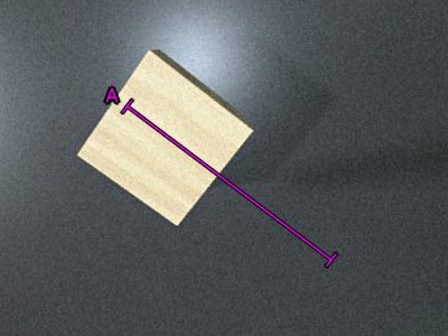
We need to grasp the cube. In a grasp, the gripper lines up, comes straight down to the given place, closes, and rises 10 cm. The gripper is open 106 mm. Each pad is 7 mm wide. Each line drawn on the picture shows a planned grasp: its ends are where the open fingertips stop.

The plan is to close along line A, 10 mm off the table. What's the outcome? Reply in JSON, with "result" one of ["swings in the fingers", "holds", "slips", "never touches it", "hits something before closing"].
{"result": "hits something before closing"}
